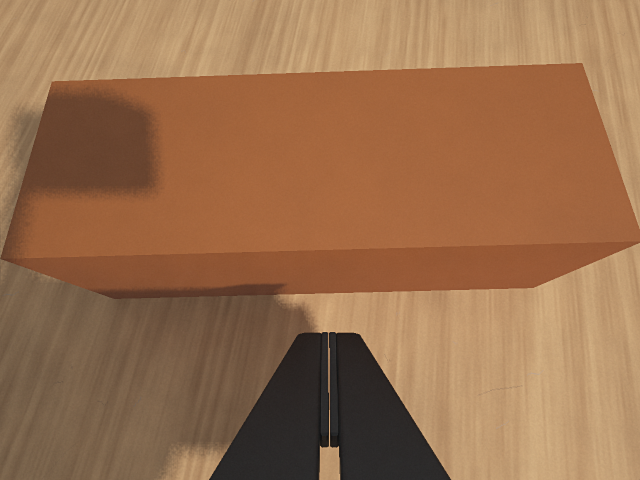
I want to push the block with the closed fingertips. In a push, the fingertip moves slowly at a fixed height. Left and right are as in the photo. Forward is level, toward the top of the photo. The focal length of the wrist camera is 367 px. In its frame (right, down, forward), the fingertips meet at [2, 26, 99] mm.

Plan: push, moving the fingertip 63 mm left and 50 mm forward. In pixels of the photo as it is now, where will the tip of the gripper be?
[132, 176]

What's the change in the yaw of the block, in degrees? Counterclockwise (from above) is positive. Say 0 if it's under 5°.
-16

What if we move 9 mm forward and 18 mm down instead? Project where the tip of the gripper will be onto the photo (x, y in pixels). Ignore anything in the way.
[328, 313]

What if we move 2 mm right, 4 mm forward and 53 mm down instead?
[334, 340]

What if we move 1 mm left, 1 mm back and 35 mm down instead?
[326, 349]
